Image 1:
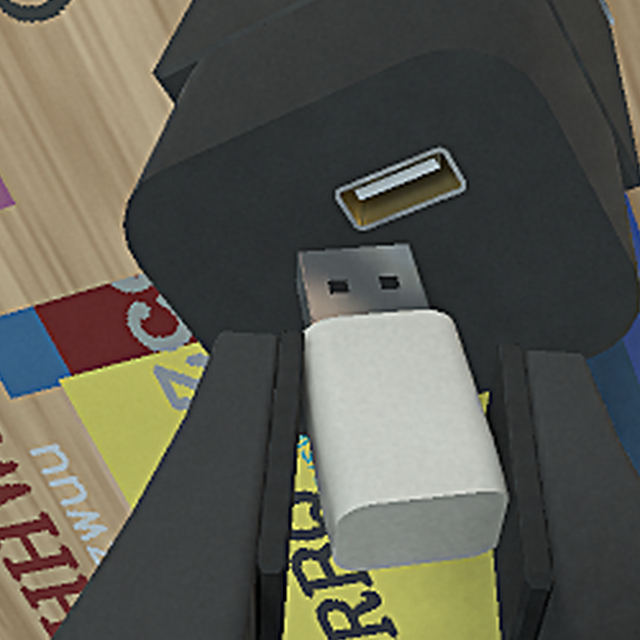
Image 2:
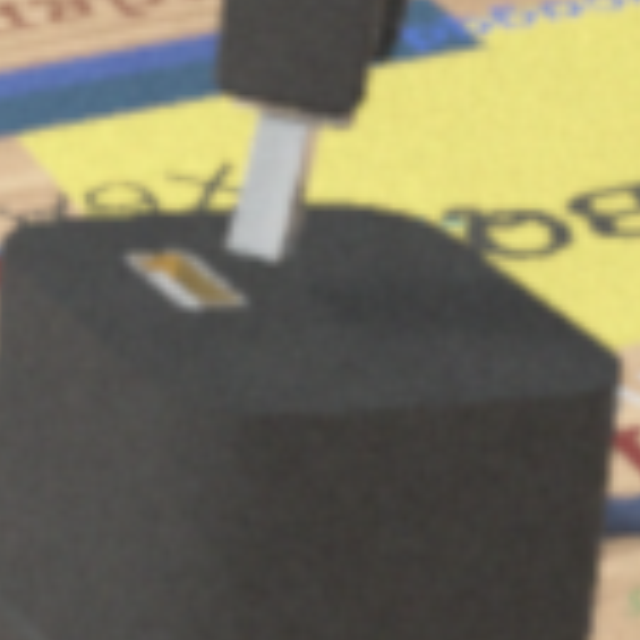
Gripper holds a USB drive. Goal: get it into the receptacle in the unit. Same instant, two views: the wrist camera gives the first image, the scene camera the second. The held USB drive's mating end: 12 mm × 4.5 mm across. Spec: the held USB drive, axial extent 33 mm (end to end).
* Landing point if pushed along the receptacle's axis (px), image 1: (357, 236)
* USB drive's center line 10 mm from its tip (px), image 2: (285, 140)
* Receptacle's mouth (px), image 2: (185, 280)

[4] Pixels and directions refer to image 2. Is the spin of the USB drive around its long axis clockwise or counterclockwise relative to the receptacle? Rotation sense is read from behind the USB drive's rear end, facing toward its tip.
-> Clockwise

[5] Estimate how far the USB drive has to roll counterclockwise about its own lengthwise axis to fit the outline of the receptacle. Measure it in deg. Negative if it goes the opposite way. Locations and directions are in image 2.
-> 33

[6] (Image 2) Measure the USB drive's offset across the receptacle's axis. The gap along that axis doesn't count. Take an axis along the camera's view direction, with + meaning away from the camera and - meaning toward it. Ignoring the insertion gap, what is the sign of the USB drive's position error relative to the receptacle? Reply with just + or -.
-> -

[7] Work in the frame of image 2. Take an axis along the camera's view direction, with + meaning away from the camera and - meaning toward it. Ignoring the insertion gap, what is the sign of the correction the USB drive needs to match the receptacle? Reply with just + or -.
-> +
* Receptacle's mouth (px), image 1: (399, 190)
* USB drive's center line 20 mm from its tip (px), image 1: (391, 411)
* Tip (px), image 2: (259, 255)

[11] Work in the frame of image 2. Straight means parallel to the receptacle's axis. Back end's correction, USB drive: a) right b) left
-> b
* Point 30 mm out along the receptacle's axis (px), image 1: (375, 389)

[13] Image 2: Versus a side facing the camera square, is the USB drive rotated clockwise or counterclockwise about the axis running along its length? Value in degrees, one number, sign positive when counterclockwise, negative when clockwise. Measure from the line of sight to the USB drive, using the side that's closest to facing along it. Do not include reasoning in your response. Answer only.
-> -5
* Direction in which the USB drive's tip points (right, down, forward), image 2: [-0.22, 0.98, -0.01]
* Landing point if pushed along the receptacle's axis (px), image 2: (255, 305)

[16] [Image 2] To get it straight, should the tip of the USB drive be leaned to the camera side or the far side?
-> Lean it 16° to the far side.

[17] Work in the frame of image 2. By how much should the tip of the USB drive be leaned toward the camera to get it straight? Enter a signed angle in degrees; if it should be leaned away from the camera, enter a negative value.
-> -16°
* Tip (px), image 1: (352, 261)
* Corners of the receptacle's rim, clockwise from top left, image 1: (337, 193), (441, 150), (463, 186), (360, 227)

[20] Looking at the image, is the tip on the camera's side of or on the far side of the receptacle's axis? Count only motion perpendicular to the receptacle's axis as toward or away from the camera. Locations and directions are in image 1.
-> Far side

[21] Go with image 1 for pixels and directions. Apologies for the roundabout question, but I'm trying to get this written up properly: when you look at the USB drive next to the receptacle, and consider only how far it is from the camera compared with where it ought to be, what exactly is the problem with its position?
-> It's too far from the camera
